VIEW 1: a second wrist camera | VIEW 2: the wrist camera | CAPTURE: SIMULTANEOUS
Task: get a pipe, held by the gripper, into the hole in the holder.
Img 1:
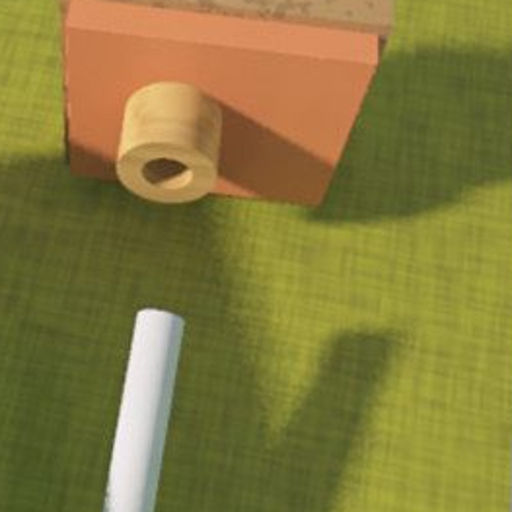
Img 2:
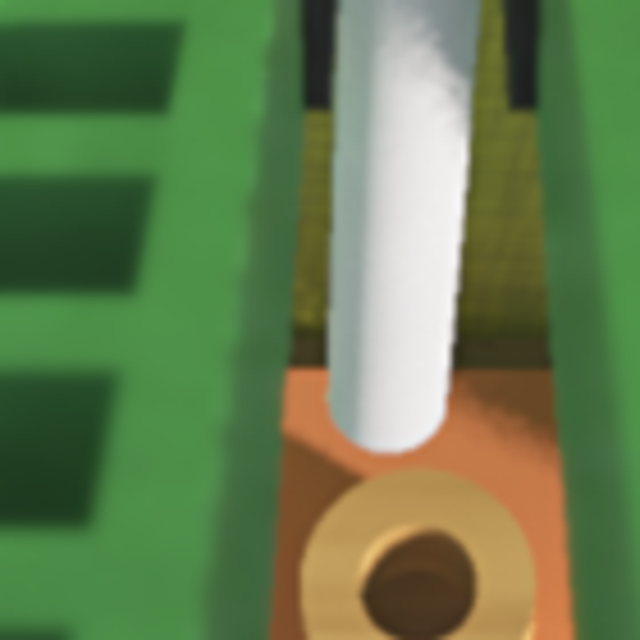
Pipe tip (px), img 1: x=161, y=318
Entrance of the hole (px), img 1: x=166, y=173
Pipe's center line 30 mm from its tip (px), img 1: x=134, y=473
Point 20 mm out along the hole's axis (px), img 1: x=155, y=257
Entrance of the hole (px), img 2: x=418, y=584
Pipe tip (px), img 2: x=385, y=399
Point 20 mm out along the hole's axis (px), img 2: x=418, y=501
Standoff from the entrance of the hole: 31 mm
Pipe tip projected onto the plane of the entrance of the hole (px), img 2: x=390, y=538
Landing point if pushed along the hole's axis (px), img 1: x=176, y=186
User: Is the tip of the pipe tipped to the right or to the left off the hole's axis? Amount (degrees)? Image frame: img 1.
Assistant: Right, 3°
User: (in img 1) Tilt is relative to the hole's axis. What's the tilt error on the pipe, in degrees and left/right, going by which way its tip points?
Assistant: 3° right
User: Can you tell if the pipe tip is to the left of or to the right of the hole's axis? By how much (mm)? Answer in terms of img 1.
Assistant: Right, 2 mm
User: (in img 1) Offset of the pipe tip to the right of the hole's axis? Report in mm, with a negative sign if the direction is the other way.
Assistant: 2
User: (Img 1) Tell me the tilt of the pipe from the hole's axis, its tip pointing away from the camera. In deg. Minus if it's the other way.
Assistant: -11
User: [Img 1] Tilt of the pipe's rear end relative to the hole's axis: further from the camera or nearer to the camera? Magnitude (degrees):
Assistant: Further, 11°
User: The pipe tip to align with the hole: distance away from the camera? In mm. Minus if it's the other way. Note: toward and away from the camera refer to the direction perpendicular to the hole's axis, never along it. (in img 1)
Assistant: -4
